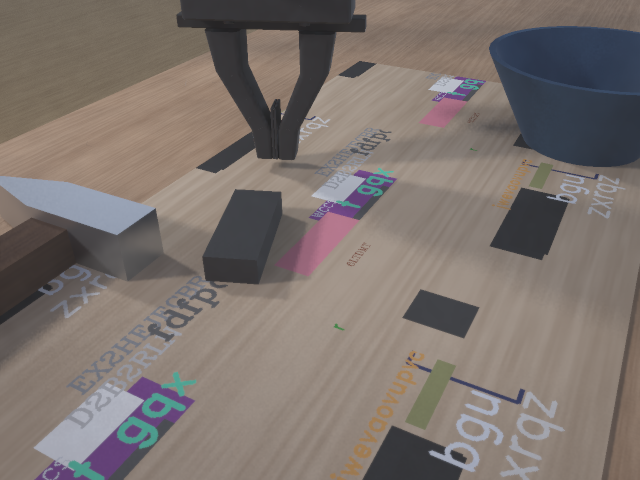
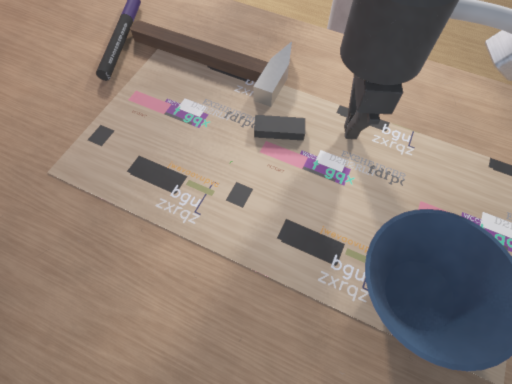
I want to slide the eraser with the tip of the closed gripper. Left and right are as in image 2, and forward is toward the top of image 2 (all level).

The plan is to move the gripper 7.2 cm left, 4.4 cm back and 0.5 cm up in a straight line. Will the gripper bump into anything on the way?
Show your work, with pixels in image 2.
Path of the gripper's tip: [350, 131] to [283, 163]
Height above the table: 0.7 cm to 1.2 cm
Nothing is in the way.
Answer: No
